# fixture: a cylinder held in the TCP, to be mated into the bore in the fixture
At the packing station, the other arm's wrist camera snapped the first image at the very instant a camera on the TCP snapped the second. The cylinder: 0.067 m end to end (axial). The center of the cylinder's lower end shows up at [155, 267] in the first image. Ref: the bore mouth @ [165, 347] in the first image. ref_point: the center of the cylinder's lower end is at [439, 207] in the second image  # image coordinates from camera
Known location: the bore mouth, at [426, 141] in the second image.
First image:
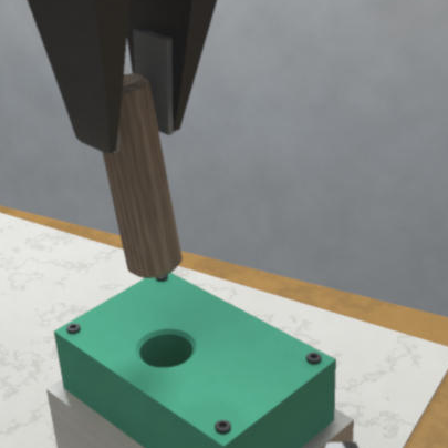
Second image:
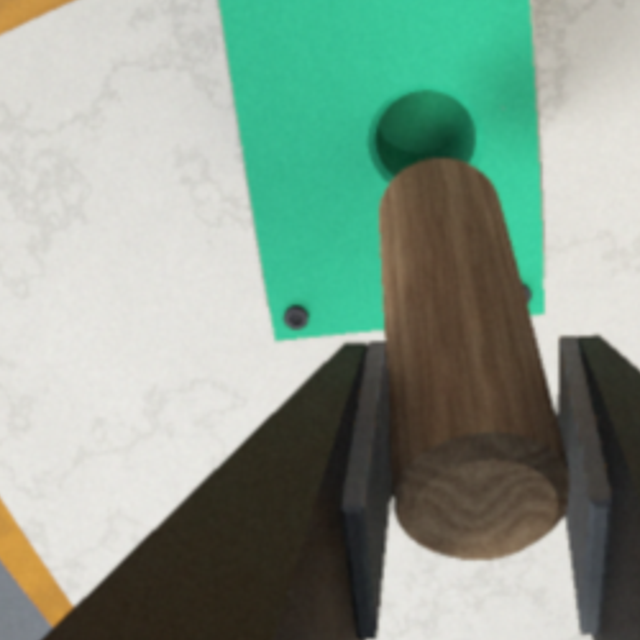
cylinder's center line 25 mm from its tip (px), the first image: [142, 201]
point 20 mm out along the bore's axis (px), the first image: [161, 303]
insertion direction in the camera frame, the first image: [0.08, 0.86, 0.50]
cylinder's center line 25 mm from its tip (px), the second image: [452, 293]
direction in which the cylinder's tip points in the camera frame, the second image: [-0.03, -0.62, 0.78]
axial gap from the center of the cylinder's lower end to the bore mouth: 34 mm
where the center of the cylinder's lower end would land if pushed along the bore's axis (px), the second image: [426, 148]
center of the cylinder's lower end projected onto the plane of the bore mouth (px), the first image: [163, 345]
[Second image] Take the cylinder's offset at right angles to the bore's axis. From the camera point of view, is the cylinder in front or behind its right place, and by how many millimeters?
Behind, 1 mm
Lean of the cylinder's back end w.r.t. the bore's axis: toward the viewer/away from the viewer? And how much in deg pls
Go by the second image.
9° away
